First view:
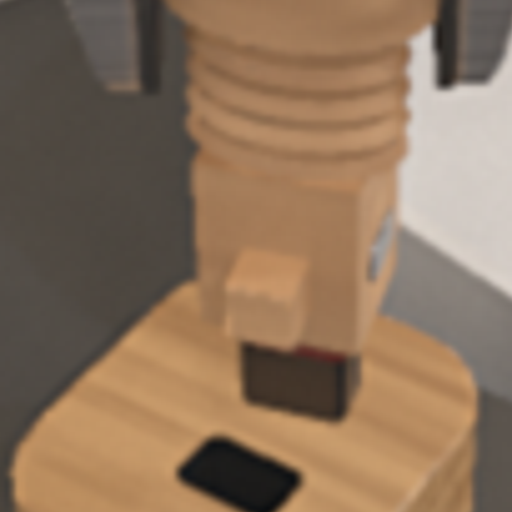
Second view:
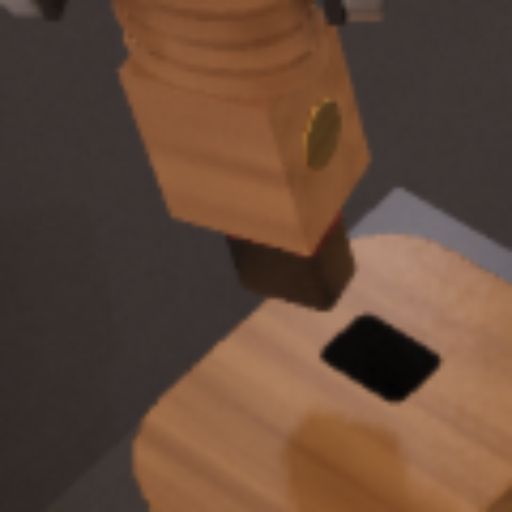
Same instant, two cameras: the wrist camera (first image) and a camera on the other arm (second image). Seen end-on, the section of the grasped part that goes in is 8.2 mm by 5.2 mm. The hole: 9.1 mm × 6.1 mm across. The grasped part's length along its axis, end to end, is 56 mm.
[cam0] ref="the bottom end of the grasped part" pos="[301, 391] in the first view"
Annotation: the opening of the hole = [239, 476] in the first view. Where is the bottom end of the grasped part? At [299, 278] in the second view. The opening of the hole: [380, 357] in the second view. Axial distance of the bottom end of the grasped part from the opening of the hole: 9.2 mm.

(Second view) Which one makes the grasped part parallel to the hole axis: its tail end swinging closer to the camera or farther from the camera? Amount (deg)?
Closer, 0.2°

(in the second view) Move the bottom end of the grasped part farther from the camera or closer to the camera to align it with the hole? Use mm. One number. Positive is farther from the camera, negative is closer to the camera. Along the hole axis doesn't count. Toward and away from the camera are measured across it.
-2

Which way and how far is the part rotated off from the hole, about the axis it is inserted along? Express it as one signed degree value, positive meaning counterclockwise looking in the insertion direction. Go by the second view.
+15.8°

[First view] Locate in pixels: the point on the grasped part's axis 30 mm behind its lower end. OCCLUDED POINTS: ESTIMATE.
[297, 65]

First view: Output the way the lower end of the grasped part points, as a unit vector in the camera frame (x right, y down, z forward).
[0.02, 0.78, 0.63]

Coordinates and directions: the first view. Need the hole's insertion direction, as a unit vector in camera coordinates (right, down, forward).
[0.02, 0.78, 0.63]

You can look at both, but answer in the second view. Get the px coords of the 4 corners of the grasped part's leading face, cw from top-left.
[270, 242], [358, 268], [329, 314], [240, 288]

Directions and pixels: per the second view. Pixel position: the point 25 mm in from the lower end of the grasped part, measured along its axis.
[223, 35]

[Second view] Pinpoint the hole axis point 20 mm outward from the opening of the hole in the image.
[332, 185]

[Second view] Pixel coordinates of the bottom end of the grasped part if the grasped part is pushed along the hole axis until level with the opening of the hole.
[323, 354]

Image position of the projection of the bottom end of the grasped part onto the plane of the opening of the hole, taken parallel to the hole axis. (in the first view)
[302, 478]

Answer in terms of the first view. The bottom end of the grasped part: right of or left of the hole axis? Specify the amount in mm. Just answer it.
Right, 5 mm
